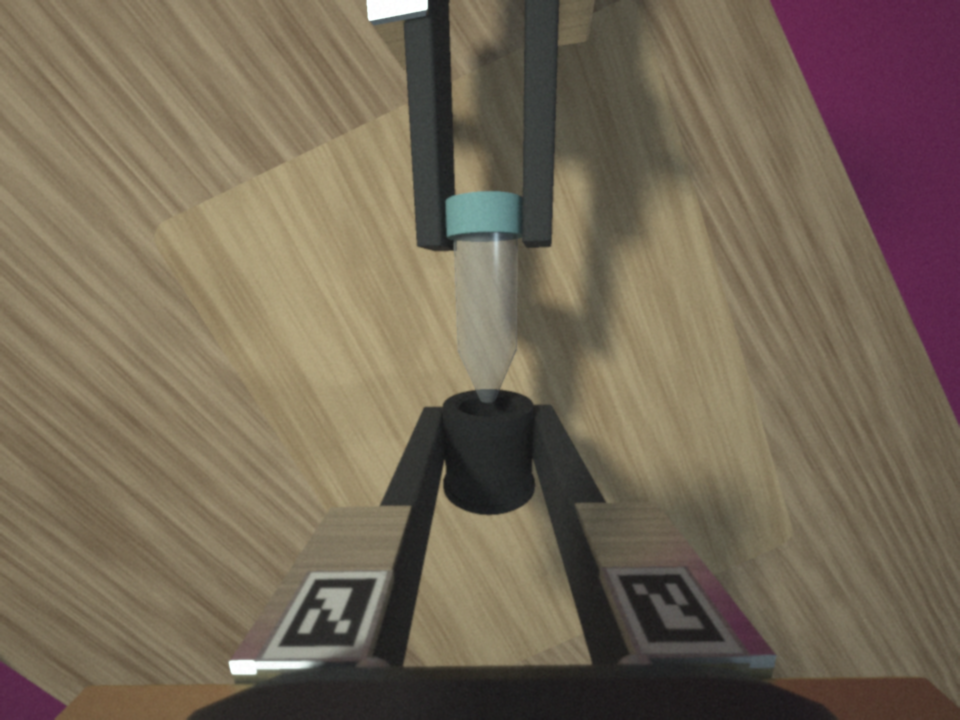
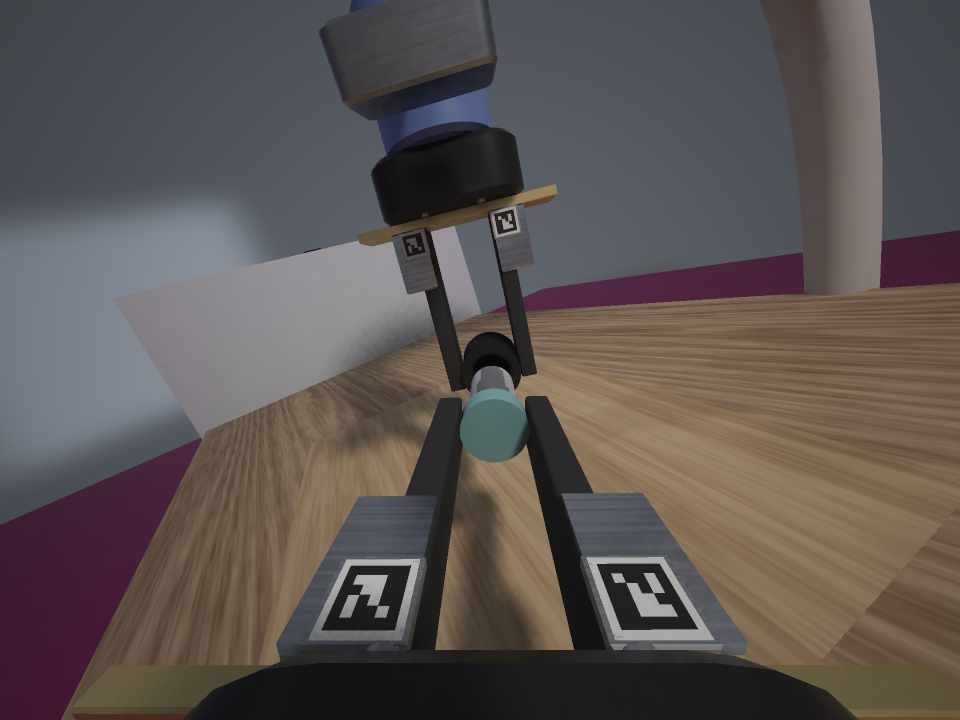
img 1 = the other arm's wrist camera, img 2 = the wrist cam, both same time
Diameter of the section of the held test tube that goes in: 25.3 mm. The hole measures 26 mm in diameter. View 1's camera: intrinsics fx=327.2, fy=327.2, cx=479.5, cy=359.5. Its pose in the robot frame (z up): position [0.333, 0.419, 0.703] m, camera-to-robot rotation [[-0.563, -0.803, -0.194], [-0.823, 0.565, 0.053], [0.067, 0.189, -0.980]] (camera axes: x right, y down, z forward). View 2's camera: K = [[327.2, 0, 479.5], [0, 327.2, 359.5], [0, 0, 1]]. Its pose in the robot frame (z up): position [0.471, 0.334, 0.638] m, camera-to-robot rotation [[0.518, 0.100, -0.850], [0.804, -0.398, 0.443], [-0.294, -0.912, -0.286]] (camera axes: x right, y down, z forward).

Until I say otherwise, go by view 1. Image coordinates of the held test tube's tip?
[487, 400]

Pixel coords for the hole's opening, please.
[487, 403]

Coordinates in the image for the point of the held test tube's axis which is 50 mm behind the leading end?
[486, 284]

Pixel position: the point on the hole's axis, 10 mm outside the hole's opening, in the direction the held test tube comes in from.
[487, 381]

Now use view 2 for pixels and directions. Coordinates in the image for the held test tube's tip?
[491, 374]

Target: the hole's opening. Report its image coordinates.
[491, 373]

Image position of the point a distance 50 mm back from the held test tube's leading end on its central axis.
[493, 403]

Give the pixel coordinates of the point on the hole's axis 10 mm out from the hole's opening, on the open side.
[491, 378]

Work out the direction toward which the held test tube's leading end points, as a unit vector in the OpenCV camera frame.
[0.02, -0.26, 0.96]

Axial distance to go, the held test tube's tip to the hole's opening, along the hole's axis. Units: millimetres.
2 mm

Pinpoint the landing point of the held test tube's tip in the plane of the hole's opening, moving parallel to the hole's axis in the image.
[491, 373]

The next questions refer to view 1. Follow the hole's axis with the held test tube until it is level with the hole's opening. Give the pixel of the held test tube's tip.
[487, 403]

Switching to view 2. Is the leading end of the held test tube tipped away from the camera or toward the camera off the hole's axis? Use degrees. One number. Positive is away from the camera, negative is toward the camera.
0

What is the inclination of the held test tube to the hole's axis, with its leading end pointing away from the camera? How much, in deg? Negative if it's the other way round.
0
